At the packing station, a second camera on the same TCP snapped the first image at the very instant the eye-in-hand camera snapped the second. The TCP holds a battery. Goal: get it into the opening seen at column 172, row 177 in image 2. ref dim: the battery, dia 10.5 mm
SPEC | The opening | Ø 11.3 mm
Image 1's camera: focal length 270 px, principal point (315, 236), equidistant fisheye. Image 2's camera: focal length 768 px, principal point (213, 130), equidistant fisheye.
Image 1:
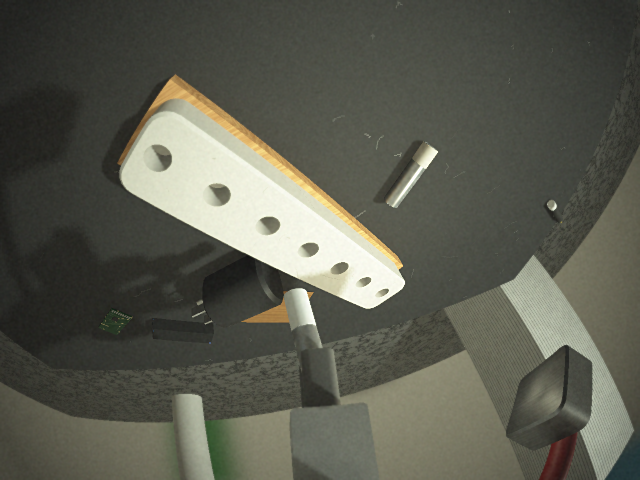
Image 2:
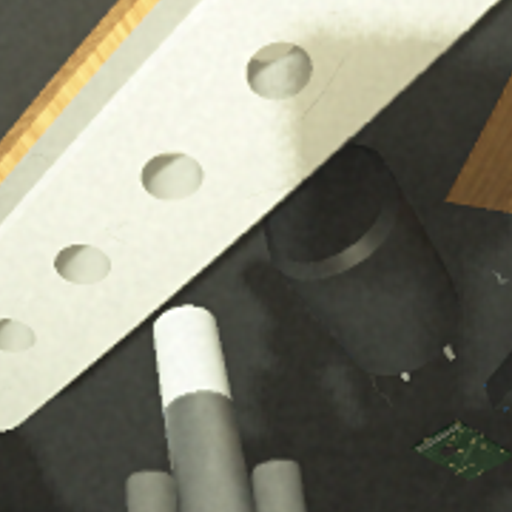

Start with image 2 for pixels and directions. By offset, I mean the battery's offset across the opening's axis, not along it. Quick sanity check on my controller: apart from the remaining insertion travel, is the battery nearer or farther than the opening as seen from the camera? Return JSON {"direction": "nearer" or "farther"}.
{"direction": "farther"}

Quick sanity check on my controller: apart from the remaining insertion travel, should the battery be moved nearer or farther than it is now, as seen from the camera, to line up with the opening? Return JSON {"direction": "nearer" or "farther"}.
{"direction": "nearer"}

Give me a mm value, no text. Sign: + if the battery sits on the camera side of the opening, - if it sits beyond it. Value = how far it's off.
-12.3

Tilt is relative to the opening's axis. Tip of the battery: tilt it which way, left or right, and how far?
4° to the right

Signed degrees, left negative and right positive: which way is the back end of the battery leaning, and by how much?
+4°
